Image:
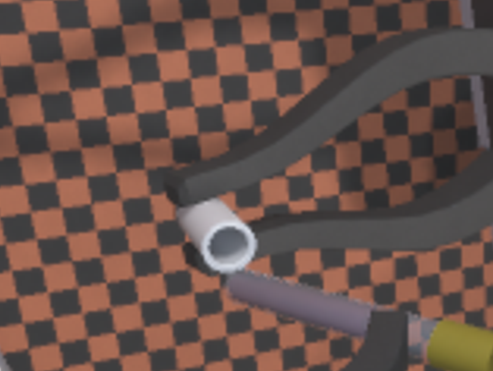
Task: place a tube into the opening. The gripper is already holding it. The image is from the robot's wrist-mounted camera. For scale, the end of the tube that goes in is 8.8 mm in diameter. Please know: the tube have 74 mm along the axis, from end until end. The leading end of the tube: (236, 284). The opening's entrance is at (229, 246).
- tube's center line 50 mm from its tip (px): (405, 333)
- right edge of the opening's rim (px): (248, 244)
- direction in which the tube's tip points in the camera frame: [-0.84, -0.19, 0.50]
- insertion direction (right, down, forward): [-0.44, -0.29, 0.85]
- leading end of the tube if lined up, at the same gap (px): (234, 252)
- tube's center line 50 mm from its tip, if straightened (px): (297, 364)
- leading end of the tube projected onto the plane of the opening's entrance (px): (231, 278)
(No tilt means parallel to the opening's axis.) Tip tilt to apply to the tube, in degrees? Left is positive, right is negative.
-31.5°
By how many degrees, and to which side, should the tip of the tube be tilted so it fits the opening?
31.5° to the right
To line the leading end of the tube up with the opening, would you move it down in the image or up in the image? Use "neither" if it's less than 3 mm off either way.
up
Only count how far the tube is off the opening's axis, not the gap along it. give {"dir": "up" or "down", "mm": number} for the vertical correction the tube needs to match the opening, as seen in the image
{"dir": "up", "mm": 8}
